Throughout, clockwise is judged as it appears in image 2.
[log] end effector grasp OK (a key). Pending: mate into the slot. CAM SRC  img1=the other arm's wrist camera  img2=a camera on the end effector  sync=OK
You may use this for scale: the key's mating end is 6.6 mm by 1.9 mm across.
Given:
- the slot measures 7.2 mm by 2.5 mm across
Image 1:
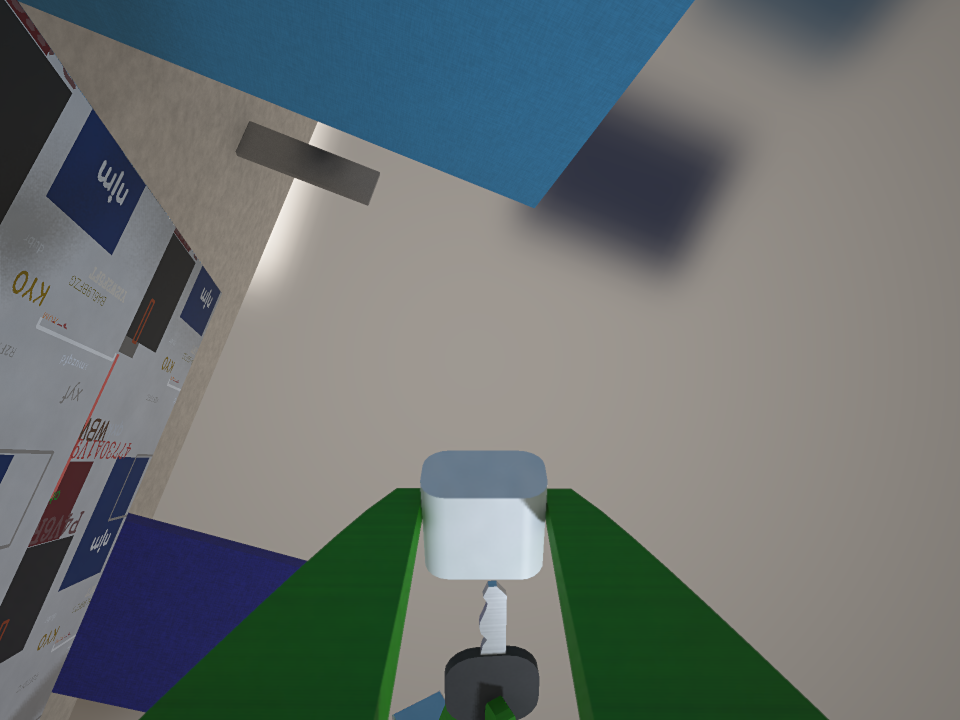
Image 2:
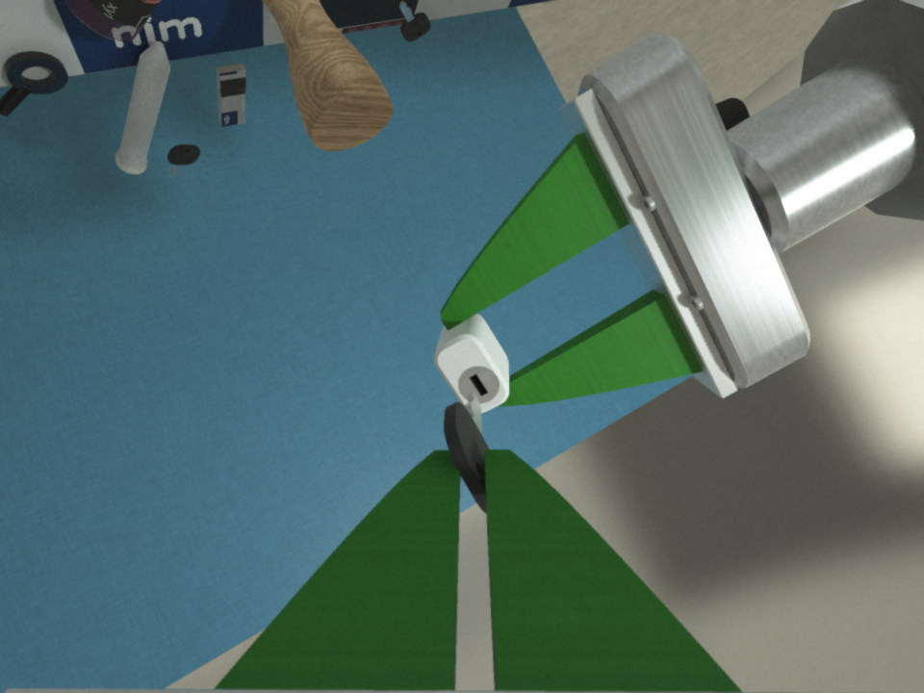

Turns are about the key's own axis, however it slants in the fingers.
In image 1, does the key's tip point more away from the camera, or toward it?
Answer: Toward
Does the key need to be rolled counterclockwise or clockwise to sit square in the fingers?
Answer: Clockwise
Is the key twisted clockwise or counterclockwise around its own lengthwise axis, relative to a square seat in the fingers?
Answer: Counterclockwise
